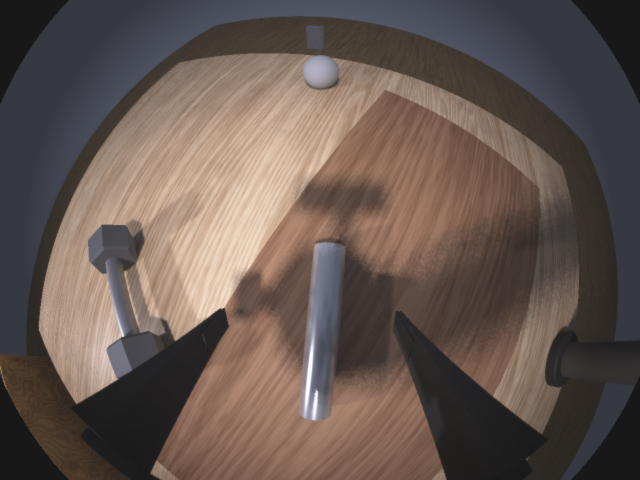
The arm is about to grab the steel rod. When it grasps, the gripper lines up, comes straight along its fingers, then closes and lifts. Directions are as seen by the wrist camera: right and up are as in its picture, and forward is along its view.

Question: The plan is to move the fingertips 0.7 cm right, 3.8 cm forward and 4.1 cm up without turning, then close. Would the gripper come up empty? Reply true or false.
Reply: true

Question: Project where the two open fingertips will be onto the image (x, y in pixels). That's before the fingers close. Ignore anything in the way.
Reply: (253, 249) and (388, 248)

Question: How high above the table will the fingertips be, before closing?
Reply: 5.3 cm
